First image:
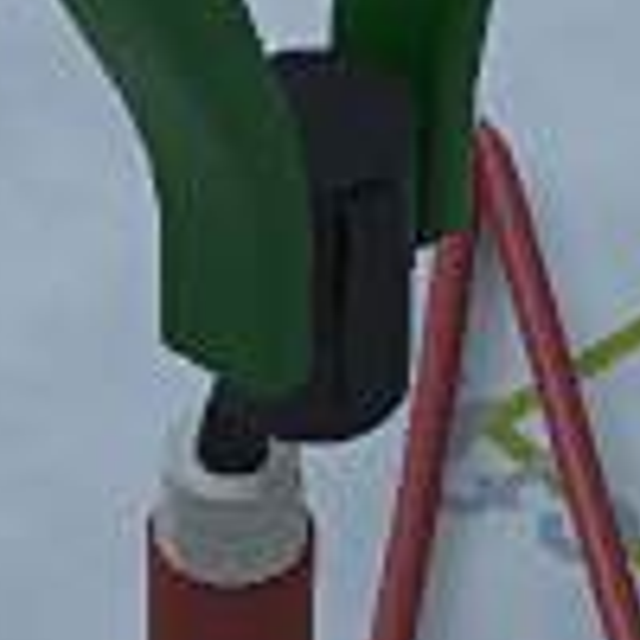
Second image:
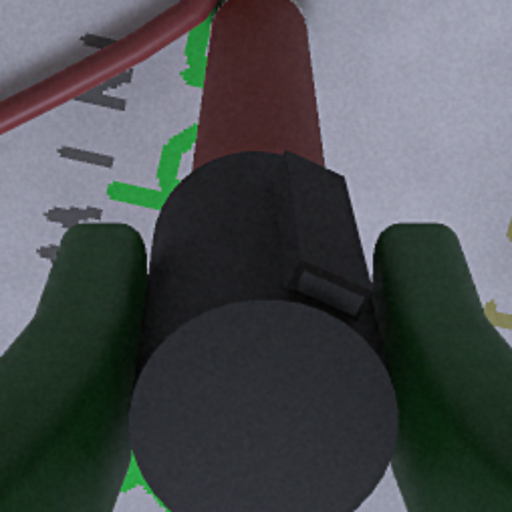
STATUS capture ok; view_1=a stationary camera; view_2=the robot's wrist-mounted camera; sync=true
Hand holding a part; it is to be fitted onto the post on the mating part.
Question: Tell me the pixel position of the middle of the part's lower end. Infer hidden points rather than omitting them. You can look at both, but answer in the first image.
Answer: (311, 374)
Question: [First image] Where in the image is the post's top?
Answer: (232, 396)
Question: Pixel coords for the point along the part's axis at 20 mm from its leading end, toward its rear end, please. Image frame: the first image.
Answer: (314, 227)
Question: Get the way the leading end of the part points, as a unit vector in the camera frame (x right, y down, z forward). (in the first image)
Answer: [0.02, 0.74, 0.67]
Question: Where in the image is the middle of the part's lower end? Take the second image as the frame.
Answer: (254, 247)
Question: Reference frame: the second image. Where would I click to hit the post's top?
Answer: (258, 301)
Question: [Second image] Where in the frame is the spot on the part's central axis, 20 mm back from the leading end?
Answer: (259, 338)
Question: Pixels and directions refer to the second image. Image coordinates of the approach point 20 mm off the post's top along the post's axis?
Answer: (258, 396)
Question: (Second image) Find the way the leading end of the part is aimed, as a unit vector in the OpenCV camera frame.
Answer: [-0.02, -0.26, 0.97]
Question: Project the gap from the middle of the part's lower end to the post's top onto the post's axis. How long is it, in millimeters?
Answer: 8.4 mm
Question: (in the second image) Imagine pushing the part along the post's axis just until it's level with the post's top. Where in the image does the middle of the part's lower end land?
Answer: (254, 215)
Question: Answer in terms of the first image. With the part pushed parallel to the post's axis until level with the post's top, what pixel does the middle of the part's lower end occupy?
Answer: (310, 435)
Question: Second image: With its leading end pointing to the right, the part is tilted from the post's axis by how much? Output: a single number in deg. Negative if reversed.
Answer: -1
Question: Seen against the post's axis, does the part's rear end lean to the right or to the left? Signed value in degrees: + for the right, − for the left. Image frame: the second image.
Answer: 1
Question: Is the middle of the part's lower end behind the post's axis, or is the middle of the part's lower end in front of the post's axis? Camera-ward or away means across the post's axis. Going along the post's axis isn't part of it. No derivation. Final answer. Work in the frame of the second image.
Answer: In front
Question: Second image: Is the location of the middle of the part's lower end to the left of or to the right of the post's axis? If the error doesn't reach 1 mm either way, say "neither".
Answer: neither
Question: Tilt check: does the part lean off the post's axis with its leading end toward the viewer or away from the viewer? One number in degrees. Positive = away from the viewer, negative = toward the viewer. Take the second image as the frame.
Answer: 1
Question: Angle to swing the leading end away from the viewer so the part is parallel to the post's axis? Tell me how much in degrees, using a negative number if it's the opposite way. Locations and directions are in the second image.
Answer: -1
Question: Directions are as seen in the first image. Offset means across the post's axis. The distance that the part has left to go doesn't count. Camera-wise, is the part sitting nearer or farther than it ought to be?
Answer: nearer
